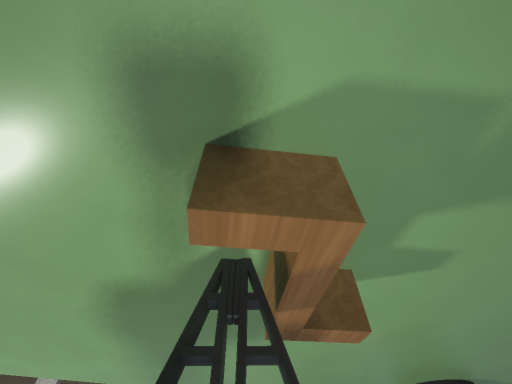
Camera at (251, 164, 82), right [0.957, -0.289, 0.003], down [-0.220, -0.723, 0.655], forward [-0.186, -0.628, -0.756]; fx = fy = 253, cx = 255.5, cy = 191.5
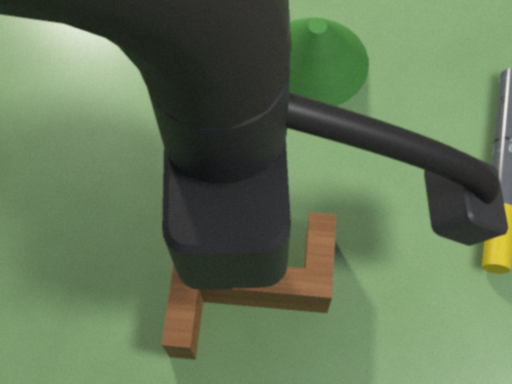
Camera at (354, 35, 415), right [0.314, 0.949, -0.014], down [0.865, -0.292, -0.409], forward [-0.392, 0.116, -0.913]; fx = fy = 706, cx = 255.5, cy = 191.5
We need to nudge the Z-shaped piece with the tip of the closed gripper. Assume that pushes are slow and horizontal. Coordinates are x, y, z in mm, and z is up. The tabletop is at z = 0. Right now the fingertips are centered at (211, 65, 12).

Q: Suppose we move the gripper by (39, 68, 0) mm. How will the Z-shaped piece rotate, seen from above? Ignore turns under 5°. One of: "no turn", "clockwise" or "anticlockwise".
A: clockwise

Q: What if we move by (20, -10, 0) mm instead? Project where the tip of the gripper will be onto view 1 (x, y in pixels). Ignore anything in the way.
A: (281, 267)

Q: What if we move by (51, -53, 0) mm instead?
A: (351, 298)

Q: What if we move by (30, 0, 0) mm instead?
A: (298, 252)

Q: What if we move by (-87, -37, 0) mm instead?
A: (128, 317)

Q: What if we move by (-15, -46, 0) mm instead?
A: (238, 308)
